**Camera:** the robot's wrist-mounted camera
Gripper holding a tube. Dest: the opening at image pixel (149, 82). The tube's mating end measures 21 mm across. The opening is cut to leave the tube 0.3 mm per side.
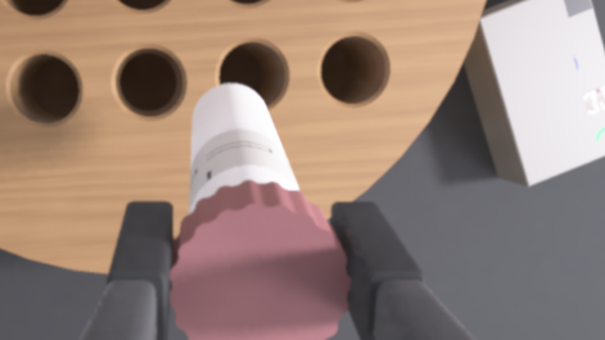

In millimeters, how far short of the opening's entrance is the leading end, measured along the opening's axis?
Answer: Unclear from nearly end-on: roughly 30 to 58 mm. A look from the side would settle it.
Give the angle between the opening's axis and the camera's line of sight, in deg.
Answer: 1
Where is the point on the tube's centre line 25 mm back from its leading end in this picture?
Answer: [233, 141]
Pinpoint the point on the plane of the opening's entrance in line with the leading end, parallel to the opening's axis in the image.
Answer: [217, 115]
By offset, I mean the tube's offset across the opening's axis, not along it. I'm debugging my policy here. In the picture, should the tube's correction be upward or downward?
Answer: Upward
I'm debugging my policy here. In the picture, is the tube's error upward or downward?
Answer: Downward
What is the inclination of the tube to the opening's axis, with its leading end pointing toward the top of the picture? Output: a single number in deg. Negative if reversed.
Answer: 9
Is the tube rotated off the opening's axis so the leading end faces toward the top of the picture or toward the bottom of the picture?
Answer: up
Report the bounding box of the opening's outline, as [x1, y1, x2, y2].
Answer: [115, 47, 183, 117]
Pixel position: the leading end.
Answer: [230, 121]
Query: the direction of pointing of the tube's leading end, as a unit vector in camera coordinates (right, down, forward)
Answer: [-0.02, -0.36, 0.93]
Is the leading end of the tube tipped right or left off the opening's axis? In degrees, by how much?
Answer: 4° right
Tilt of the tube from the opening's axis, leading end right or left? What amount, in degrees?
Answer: 4° right
